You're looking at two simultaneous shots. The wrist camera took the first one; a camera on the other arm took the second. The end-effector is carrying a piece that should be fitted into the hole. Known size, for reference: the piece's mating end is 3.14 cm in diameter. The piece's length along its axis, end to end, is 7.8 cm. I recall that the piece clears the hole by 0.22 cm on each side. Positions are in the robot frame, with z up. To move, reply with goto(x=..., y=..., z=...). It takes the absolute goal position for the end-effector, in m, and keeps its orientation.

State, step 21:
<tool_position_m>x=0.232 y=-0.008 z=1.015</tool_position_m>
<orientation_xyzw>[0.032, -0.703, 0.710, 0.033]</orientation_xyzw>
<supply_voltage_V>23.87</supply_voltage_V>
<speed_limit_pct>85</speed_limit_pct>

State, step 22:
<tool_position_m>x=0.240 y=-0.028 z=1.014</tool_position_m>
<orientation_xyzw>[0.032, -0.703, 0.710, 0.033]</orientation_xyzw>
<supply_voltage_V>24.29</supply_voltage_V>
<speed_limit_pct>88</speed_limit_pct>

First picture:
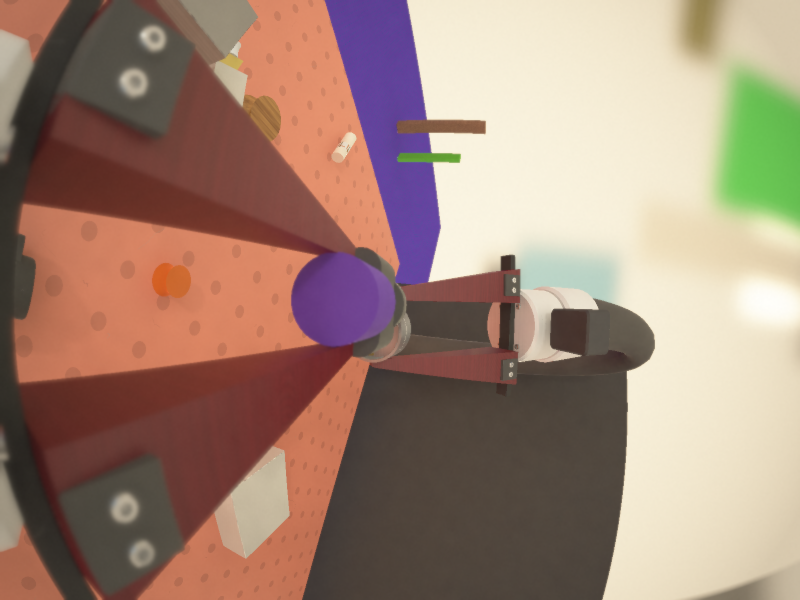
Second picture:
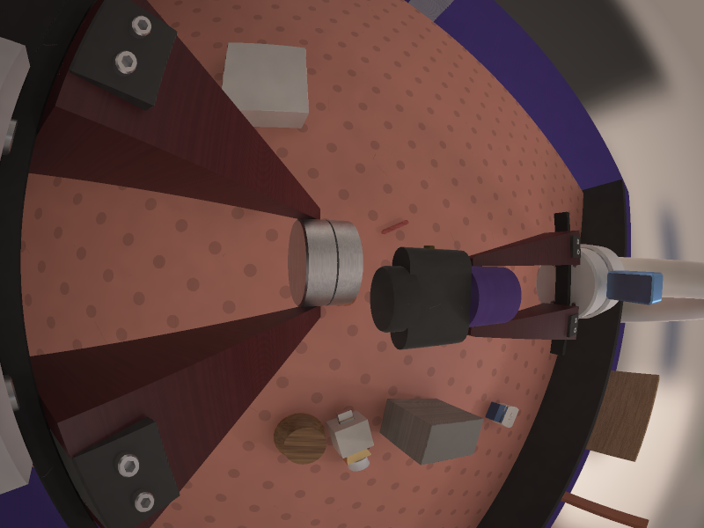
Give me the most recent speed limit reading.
88%
